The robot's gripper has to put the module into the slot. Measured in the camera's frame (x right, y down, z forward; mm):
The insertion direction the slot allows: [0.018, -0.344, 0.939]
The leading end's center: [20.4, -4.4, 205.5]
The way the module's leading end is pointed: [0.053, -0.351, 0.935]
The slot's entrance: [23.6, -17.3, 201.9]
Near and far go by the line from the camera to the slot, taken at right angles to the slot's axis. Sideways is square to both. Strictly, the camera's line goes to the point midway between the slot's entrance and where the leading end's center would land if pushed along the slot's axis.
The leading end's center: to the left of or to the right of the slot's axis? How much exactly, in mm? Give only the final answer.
6.9 mm left
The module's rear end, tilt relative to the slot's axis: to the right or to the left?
Left
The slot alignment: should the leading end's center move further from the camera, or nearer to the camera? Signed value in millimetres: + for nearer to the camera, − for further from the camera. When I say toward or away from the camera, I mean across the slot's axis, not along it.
11.8
